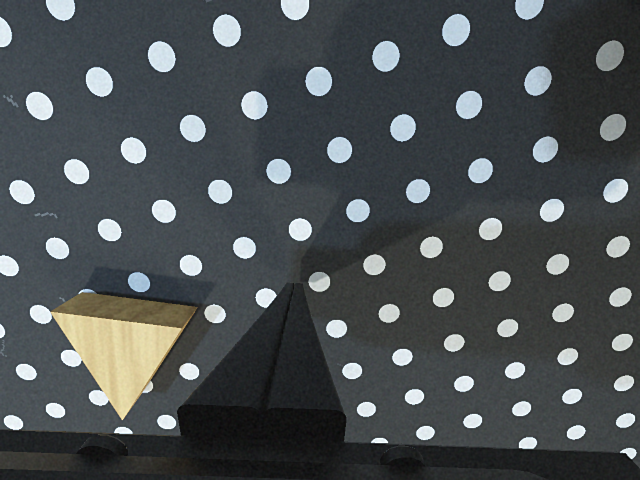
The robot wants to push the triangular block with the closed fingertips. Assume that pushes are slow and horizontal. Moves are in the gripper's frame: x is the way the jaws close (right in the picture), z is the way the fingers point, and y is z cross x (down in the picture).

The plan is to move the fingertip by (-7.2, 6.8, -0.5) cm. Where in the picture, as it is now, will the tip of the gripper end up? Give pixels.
(102, 442)

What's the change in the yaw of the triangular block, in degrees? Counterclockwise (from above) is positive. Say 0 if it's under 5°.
0
